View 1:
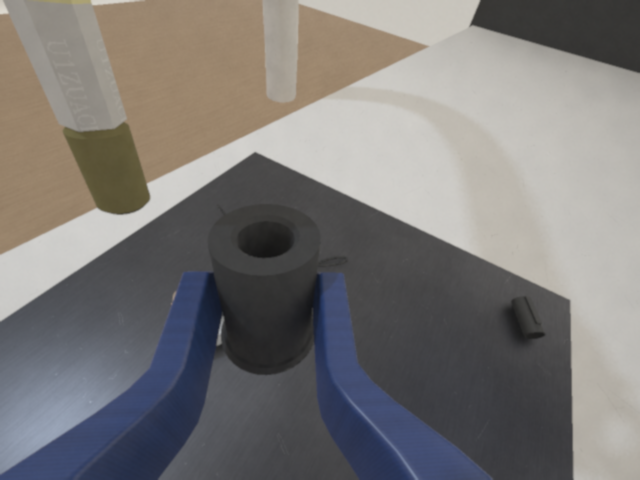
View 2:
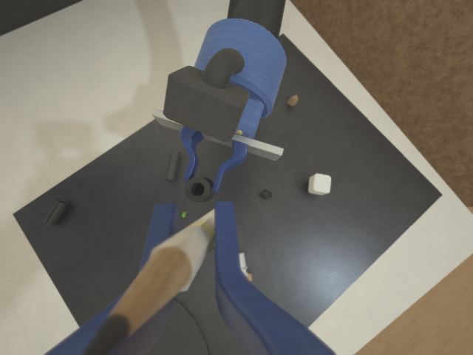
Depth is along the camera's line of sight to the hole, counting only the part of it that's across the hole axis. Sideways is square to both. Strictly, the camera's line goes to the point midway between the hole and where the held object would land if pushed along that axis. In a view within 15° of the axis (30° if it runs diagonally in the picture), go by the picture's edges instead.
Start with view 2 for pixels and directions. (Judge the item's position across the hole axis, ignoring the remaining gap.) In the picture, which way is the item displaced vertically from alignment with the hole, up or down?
Down
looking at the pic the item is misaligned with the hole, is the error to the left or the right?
to the right
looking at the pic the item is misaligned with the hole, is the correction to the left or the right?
to the left
